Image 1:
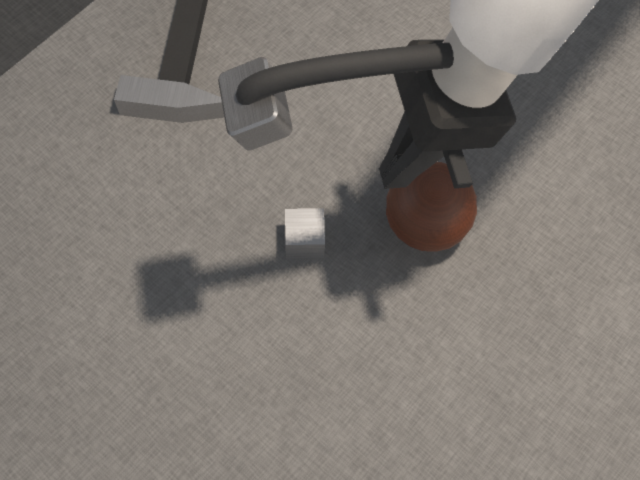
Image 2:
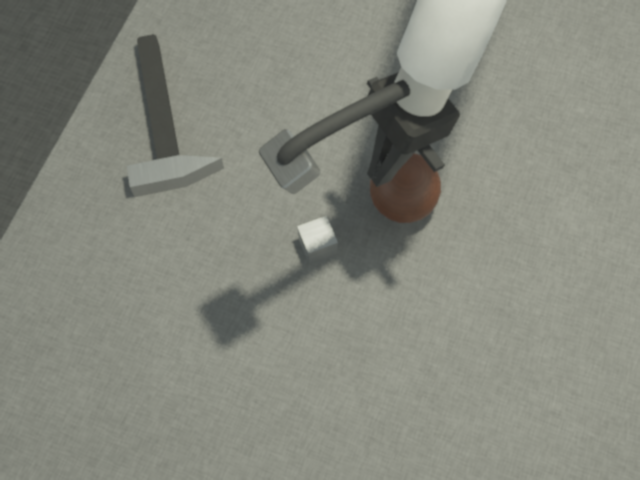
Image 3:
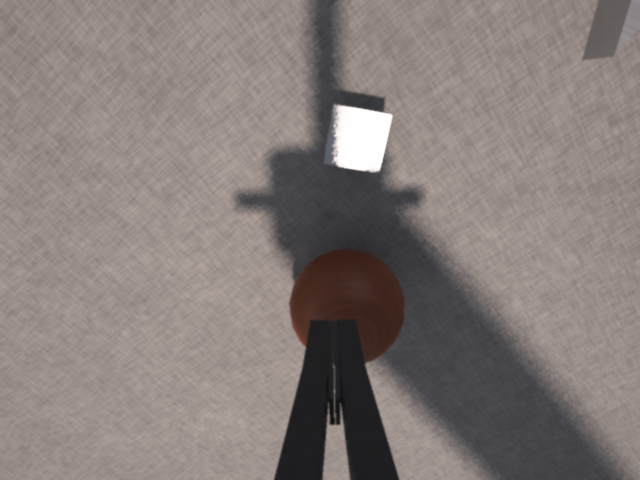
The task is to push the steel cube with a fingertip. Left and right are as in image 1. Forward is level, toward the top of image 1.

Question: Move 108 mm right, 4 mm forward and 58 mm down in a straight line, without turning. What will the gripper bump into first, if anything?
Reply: Nothing
